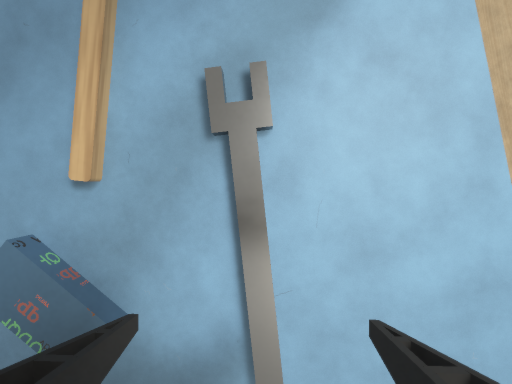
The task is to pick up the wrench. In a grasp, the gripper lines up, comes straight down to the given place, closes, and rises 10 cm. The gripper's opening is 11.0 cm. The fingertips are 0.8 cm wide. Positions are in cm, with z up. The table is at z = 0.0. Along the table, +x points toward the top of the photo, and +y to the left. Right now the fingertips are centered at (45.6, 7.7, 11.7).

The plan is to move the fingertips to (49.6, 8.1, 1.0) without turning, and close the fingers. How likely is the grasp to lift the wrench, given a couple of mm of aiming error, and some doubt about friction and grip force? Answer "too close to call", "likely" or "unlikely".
too close to call

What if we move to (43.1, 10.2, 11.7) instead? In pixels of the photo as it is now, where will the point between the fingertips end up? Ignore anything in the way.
(200, 374)

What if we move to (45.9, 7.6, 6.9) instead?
(256, 282)

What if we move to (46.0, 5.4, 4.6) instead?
(286, 269)

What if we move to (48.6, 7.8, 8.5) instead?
(252, 245)
